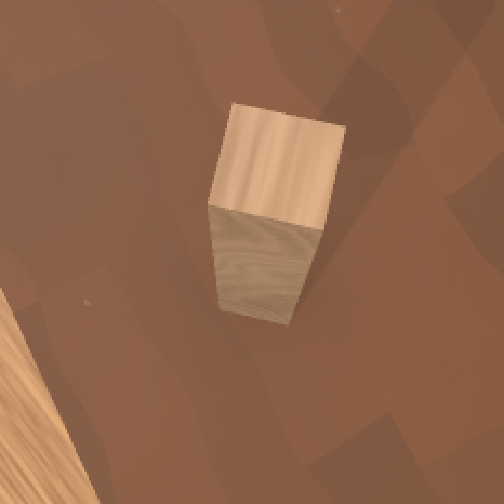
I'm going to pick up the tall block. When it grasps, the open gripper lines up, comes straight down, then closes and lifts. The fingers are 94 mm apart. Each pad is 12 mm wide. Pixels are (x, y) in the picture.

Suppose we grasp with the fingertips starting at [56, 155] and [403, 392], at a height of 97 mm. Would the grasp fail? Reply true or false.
true
